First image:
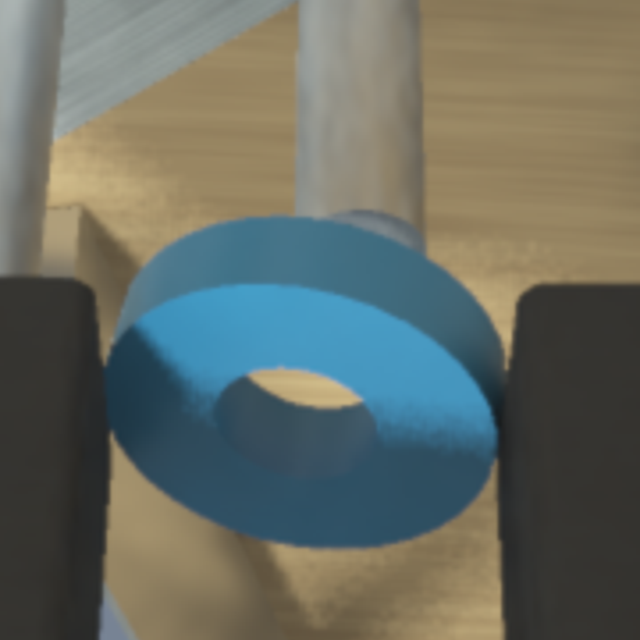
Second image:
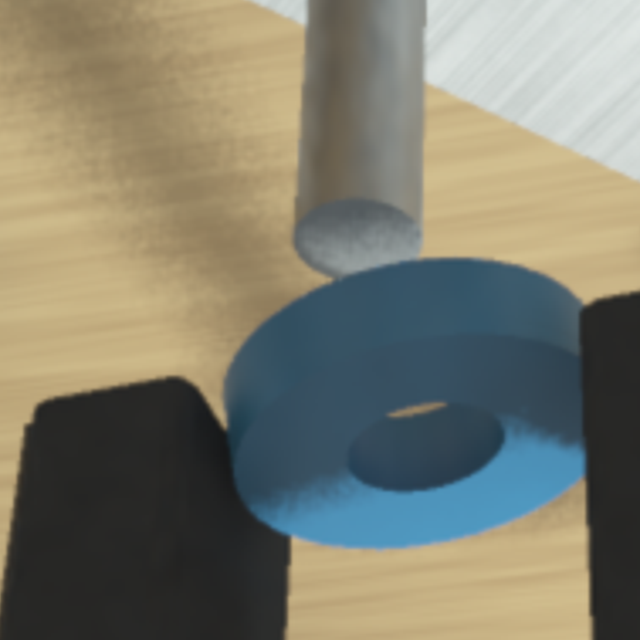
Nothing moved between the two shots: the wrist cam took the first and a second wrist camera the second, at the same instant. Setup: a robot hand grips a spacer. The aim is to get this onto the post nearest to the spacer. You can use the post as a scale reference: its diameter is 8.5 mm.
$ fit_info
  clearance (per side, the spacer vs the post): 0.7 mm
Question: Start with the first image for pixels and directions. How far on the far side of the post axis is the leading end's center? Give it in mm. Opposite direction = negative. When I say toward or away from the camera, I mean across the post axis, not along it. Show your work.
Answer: The first image: leading end at (312, 353), post at (360, 252)
The second image: leading end at (409, 371), post at (357, 241)
Let g be the gap along the axis, d the offset away from the first image's camera, and s the offset to the right in the first image
s ≈ -3.0 mm
In the first image it looks 6.2 mm out along the axis: 0.78 g + 0.62 d + 0.01 s = 6.2
In the second image it looks 8.1 mm out along the axis: 0.76 g - 0.6 d + 0.23 s = 8.1
Solving: g = 9.8 mm, d = -2.3 mm
So: -2.3

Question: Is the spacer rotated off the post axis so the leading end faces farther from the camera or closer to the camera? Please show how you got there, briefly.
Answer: If it were straight, the spacer would be seen about 54° from end-on
It's seen about 49° from end-on
Its back end leans 54 - 49 = 5° closer to the camera, so its leading end points farther from the camera
So: Farther

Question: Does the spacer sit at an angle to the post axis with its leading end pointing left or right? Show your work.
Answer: Leading end at (312, 353)
10 mm back along its center line: (283, 477)
If it were straight, that would be at (311, 489)
The difference has a component of 27.7 px left
At about 16.99 px/mm, that's 27.7 / 16.99 = 1.6 mm
Its back end leans asin(1.6 / 10) = 9° that way, so its leading end points right
So: Right
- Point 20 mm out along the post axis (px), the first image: (361, 514)
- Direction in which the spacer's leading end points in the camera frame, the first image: [0.22, -0.73, 0.65]
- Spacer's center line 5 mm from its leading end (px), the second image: (423, 437)
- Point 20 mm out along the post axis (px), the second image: (348, 494)
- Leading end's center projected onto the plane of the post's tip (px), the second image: (411, 253)
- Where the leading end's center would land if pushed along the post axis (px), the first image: (313, 230)

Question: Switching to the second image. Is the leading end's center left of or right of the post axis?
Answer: Right

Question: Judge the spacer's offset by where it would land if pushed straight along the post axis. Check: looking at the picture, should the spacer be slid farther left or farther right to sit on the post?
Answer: Farther left
